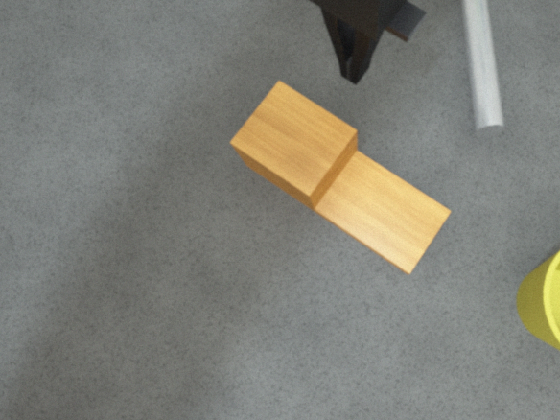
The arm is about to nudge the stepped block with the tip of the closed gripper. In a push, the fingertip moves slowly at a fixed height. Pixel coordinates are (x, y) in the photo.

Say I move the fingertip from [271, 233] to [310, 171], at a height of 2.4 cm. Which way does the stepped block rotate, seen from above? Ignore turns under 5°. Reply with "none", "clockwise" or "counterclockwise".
none
